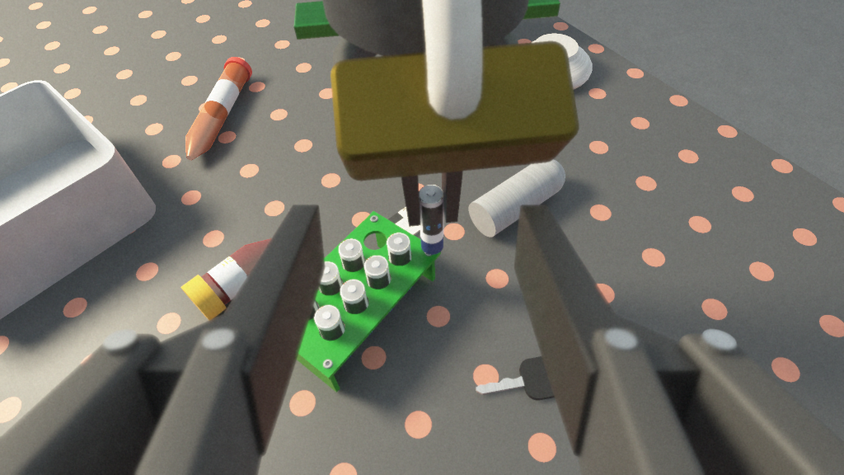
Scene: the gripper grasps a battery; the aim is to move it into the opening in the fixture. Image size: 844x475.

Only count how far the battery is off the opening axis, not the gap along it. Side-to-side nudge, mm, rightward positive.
-36.4 mm
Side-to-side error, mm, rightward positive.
36.4 mm
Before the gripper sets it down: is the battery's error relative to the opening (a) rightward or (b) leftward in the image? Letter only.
a
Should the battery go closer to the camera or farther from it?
Farther
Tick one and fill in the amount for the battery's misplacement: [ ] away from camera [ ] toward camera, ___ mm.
Toward camera, 14.7 mm
